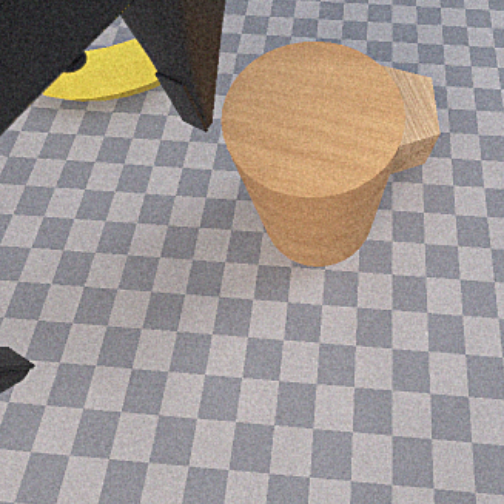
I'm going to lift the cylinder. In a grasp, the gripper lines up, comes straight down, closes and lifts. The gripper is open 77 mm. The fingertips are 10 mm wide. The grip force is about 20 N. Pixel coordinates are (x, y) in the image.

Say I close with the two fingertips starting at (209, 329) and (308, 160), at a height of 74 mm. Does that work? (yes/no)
no
